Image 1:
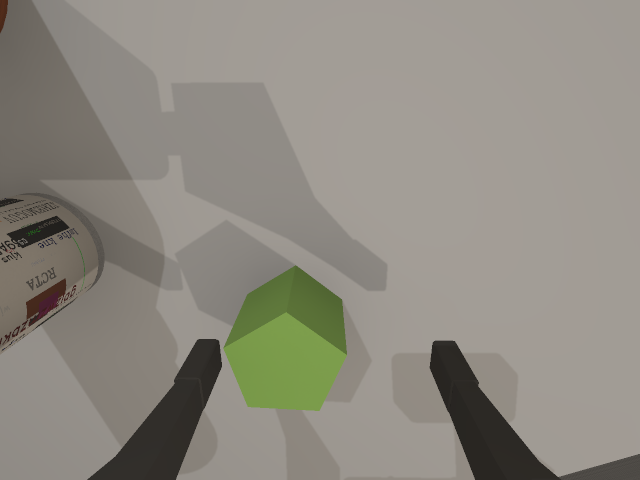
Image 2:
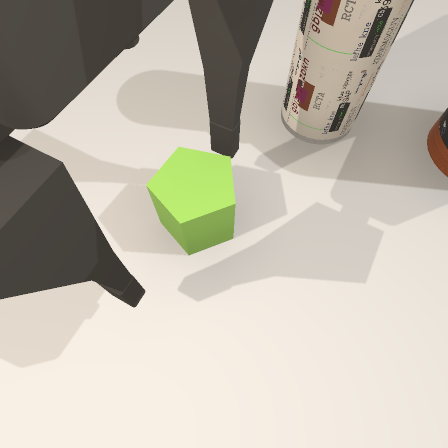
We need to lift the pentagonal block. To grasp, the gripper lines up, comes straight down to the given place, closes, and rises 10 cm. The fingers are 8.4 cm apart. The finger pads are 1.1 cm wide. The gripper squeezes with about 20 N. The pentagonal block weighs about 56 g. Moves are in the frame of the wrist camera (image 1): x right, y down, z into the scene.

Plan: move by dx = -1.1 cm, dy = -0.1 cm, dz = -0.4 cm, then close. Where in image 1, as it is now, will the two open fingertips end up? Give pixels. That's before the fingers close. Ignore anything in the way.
(189, 354) and (404, 356)

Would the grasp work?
Yes
